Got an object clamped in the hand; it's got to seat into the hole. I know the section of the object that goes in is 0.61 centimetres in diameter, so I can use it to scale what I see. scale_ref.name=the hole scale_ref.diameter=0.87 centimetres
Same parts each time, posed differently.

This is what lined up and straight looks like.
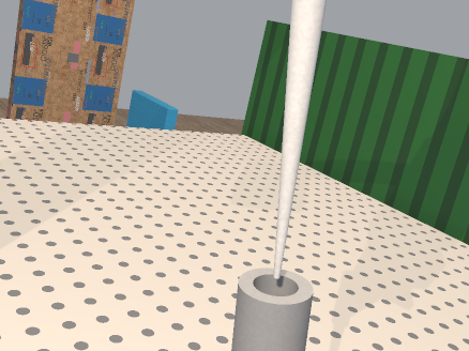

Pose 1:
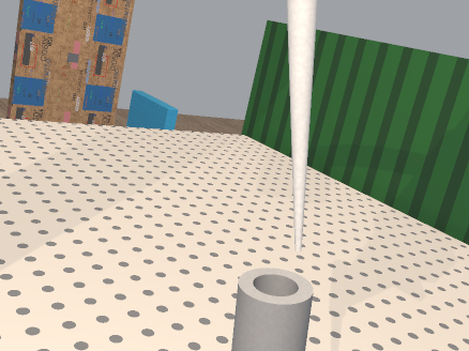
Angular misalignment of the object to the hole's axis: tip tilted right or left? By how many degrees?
right, 6°

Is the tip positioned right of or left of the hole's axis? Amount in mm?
right, 3 mm

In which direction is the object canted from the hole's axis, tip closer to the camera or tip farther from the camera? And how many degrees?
closer, 3°

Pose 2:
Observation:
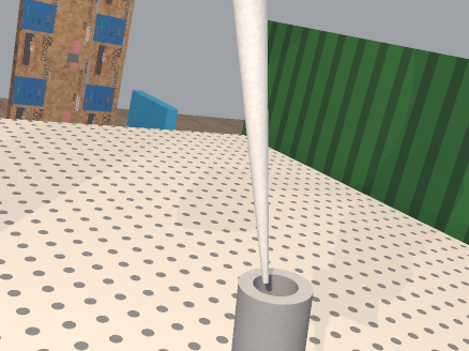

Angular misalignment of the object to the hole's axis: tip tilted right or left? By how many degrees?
right, 9°

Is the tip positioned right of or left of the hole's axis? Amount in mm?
left, 2 mm

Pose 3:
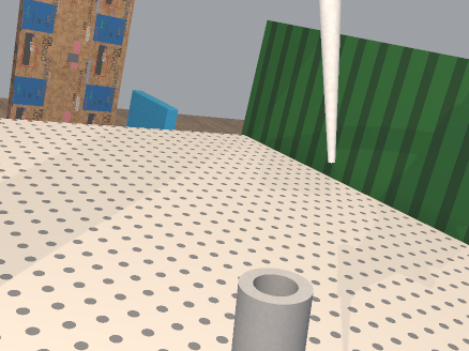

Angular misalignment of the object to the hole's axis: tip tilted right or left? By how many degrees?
right, 8°

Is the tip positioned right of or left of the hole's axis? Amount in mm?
right, 7 mm

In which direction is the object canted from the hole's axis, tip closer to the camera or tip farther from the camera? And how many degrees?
closer, 2°

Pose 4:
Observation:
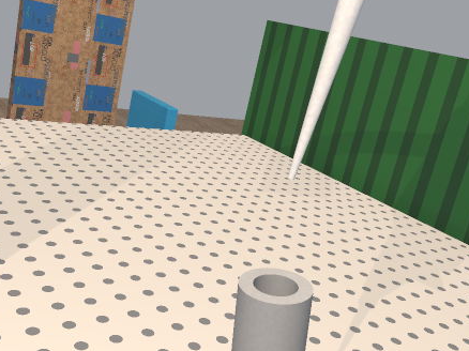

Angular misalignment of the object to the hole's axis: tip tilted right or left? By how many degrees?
left, 11°

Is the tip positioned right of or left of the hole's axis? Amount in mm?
0 mm

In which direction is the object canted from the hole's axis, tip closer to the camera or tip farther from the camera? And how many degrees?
farther, 1°

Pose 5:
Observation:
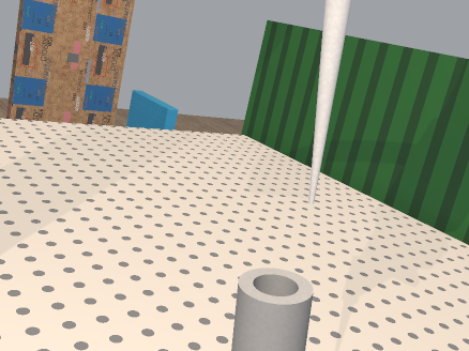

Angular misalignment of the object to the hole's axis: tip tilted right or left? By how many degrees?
0°

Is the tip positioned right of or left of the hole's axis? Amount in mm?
right, 5 mm

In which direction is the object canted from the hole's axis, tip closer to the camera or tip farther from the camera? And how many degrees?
farther, 8°

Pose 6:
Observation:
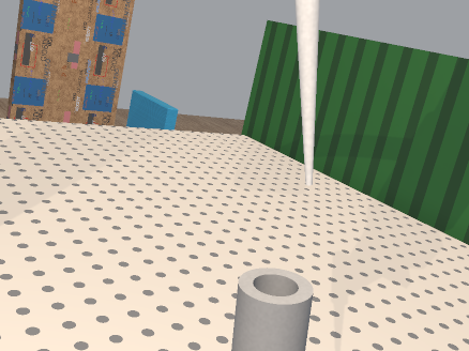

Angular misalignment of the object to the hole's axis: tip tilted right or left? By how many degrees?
right, 7°

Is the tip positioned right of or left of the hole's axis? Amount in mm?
right, 4 mm

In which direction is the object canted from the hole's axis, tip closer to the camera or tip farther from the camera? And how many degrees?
farther, 2°

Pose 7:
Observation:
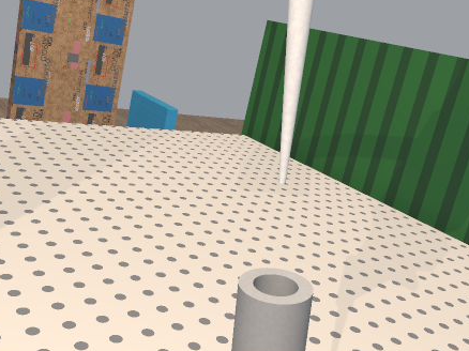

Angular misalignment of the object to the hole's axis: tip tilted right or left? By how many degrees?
0°

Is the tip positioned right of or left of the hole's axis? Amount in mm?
left, 1 mm

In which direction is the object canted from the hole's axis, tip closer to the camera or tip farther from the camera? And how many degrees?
farther, 2°
